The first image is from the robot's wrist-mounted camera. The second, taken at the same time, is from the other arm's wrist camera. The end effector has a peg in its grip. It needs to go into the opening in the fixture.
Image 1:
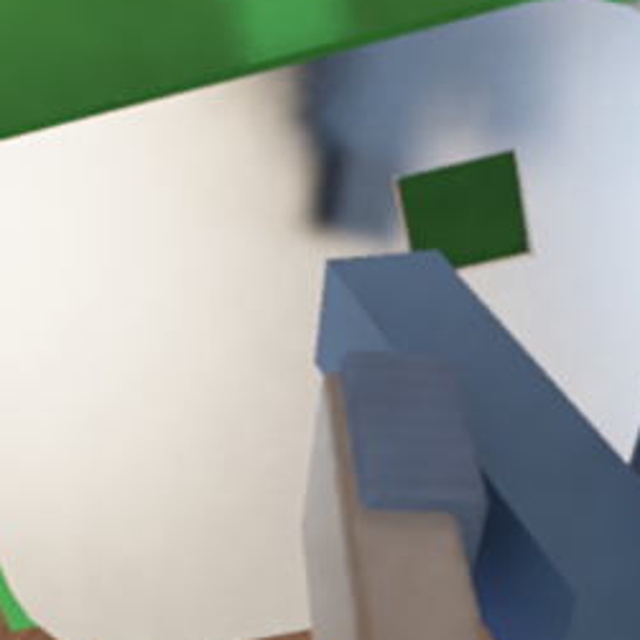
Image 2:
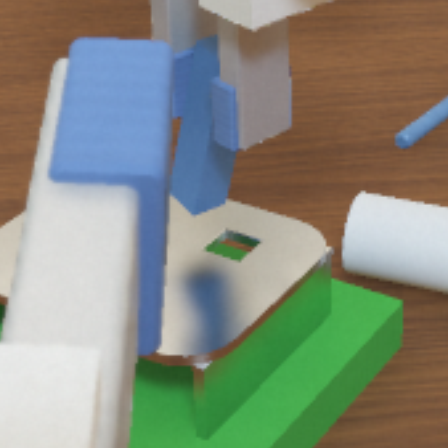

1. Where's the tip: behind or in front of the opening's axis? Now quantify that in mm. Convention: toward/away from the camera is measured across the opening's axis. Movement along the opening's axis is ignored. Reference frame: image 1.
behind, 0.1 mm
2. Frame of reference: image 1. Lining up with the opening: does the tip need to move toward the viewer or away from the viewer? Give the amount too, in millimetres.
toward, 0.1 mm
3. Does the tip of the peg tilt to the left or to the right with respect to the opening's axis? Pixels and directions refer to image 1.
left
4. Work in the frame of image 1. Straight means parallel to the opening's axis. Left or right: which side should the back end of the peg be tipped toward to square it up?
Left
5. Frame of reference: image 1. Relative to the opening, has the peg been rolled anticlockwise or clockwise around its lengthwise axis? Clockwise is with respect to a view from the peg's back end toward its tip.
clockwise
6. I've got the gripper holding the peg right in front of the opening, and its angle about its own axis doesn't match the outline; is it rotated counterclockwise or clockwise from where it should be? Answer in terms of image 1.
It's rotated 18° clockwise from where it should be.
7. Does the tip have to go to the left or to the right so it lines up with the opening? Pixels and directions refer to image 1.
right
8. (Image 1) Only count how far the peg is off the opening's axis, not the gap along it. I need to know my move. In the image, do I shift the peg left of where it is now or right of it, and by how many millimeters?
Right of it, 9.7 mm
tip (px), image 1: [374, 306]
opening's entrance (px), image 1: [464, 218]
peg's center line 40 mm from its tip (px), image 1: [591, 592]
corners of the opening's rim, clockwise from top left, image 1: [396, 180], [515, 151], [531, 254], [416, 281]
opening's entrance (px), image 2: [231, 244]
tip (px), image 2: [196, 198]
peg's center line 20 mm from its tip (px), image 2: [209, 135]
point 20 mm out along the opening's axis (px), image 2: [230, 174]
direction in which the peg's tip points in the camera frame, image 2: [-0.15, 0.78, 0.61]
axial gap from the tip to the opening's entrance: 10.9 mm
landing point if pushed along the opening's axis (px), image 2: [198, 235]
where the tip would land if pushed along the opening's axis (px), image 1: [363, 248]
